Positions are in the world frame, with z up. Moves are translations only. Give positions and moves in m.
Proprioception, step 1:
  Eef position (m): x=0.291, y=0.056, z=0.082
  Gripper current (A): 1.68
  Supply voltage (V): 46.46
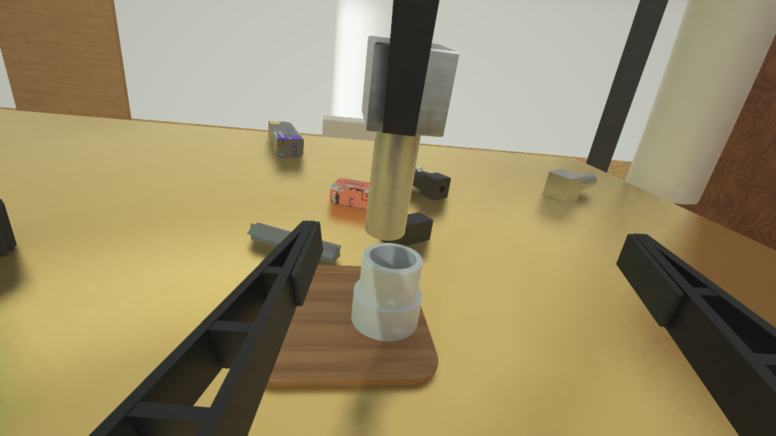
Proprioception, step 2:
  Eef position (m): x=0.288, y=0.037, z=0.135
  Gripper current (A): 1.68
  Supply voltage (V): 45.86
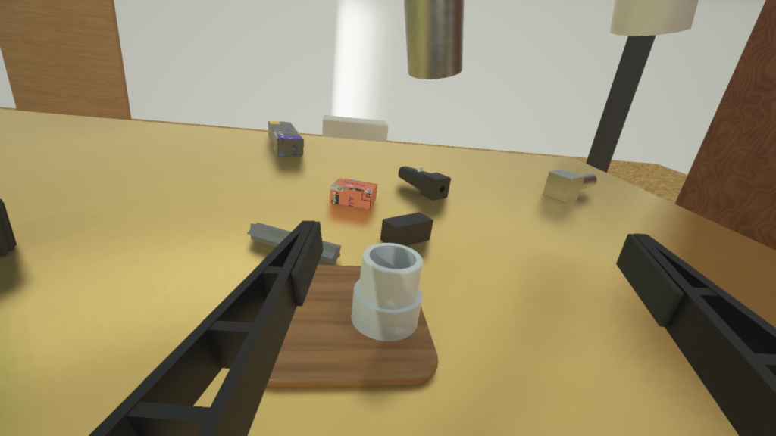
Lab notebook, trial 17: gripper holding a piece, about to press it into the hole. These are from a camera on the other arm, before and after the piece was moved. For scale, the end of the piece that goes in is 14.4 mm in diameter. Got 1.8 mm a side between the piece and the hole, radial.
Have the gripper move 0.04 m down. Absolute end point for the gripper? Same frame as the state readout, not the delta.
x=0.288, y=0.037, z=0.095
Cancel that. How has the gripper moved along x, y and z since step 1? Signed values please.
x=-0.003, y=-0.019, z=0.053
